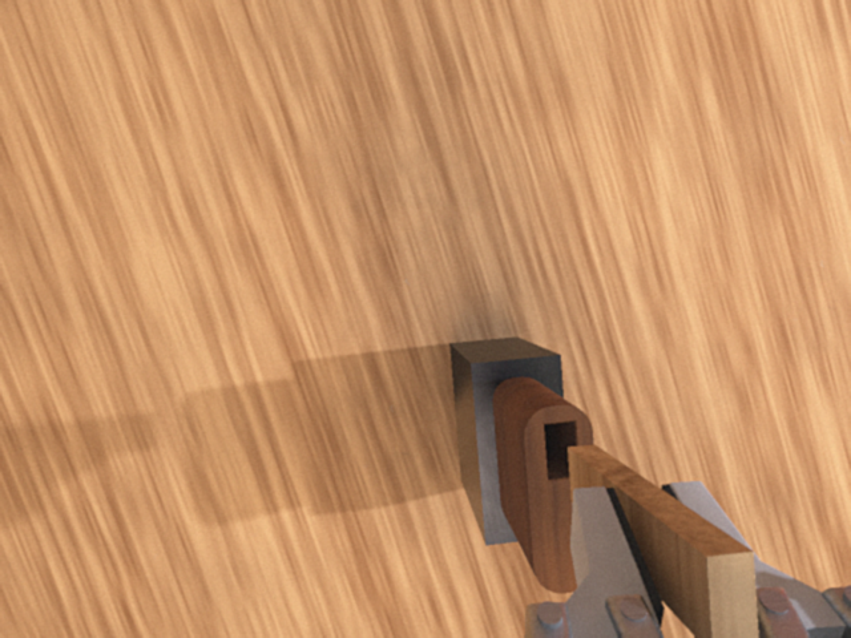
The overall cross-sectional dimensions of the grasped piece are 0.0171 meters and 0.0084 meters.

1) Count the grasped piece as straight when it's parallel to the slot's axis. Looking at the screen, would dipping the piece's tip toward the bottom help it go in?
No

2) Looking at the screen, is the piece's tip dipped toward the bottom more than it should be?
Yes

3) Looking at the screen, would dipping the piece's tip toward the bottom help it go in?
No
